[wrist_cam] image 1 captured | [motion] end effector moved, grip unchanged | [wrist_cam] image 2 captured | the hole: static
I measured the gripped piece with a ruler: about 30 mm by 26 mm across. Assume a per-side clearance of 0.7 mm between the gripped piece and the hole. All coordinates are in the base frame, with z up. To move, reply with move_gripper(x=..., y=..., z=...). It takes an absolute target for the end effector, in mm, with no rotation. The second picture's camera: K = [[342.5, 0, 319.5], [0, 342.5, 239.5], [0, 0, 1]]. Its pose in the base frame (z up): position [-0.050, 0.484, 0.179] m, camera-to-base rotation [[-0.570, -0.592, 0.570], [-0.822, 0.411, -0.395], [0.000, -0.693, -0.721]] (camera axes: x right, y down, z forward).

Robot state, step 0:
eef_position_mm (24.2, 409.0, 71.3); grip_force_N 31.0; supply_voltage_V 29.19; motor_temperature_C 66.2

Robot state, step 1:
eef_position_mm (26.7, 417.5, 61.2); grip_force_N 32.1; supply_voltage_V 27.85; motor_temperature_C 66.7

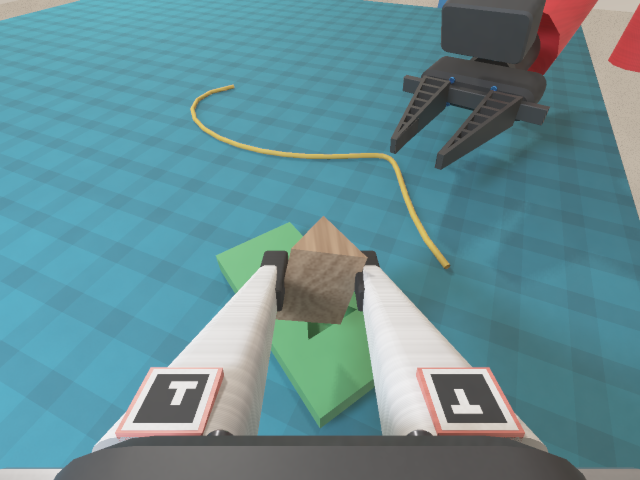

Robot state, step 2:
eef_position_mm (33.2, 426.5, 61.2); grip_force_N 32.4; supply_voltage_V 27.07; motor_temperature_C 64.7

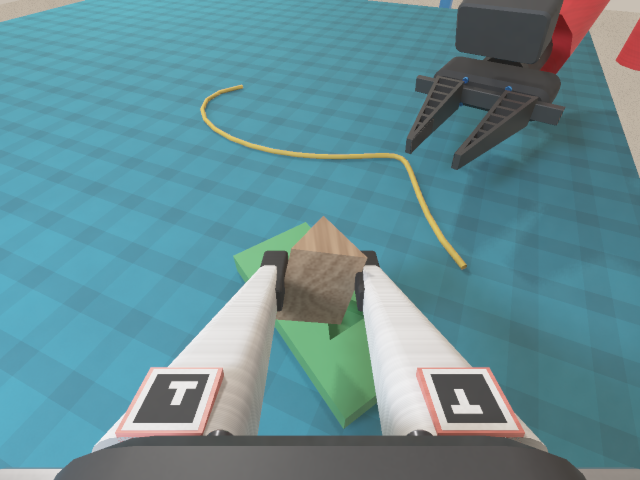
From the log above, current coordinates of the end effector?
(33.2, 426.5, 61.2)
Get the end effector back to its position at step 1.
move_gripper(x=26.7, y=417.5, z=61.2)
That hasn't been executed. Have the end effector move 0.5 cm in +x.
move_gripper(x=38.2, y=426.5, z=61.2)
